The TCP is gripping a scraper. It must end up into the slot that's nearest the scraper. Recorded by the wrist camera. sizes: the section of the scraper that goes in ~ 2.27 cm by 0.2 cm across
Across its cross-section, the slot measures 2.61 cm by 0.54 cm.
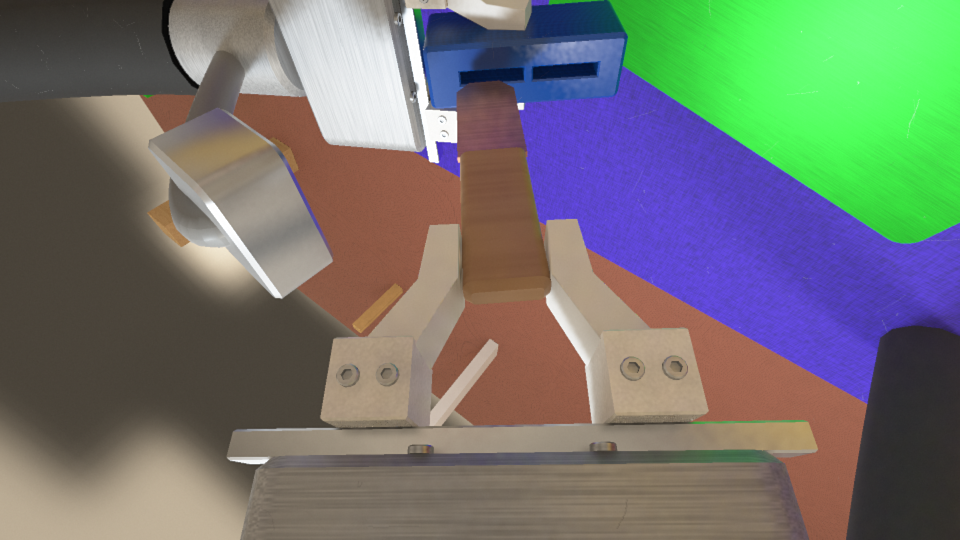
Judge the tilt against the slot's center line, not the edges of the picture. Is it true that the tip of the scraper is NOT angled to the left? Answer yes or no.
no
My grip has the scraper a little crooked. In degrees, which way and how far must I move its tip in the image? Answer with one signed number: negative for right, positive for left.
-2°
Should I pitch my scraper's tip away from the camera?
No.
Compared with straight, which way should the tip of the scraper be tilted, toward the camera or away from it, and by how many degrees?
Toward the camera, 2°
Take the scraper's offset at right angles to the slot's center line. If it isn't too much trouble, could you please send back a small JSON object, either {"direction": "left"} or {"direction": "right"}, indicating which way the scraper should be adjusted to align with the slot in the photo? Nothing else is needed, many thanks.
{"direction": "right"}
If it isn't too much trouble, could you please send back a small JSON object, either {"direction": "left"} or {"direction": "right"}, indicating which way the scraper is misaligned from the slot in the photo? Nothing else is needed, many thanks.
{"direction": "left"}
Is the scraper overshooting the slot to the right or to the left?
left
